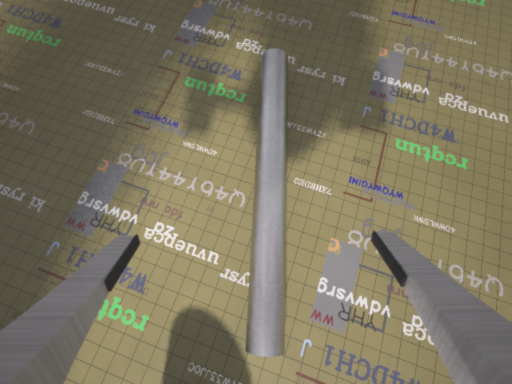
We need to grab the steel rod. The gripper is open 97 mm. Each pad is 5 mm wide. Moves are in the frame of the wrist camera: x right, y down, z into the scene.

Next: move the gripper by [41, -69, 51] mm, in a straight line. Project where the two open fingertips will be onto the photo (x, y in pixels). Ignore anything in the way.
[243, 110] and [401, 108]

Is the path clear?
Yes

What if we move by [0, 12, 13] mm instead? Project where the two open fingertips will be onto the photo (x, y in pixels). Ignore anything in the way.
[151, 258] and [358, 255]

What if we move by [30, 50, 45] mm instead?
[225, 309] and [388, 306]

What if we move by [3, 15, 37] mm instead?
[174, 254] and [347, 251]

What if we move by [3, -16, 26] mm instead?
[168, 198] and [355, 195]

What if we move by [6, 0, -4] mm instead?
[150, 240] and [391, 237]

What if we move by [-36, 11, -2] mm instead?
[51, 267] and [286, 263]

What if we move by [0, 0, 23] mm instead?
[159, 230] and [351, 228]
